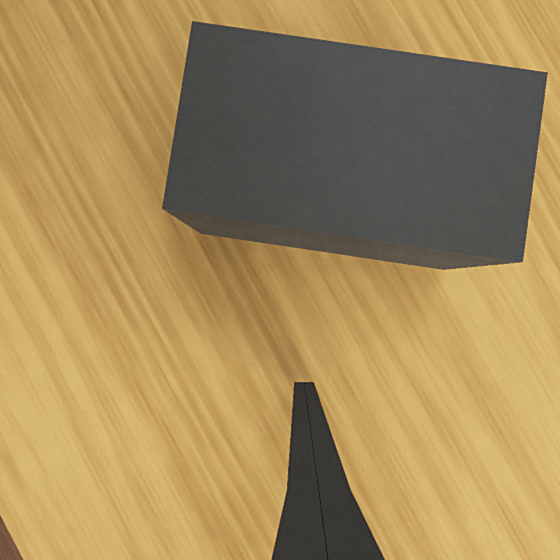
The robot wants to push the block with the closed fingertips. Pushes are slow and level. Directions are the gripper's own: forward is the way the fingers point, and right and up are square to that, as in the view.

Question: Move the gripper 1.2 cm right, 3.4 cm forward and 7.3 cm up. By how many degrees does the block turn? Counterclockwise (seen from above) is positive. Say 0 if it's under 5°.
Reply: 0
